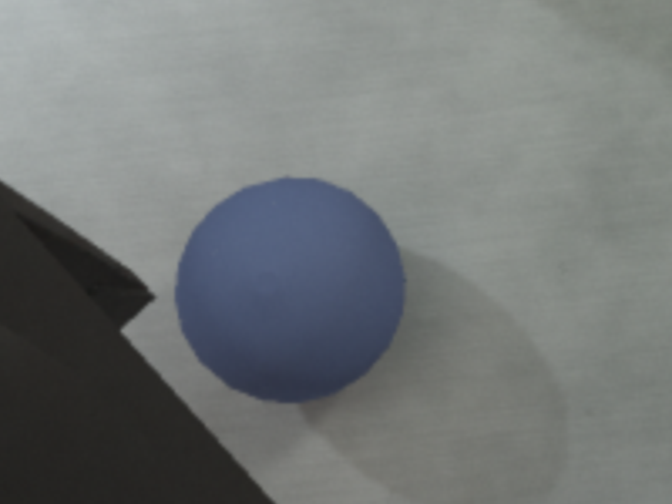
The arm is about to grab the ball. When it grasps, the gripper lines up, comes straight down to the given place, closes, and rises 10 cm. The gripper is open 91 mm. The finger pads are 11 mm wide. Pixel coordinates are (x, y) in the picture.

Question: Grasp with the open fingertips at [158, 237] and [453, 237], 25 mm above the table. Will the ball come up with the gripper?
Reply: Yes
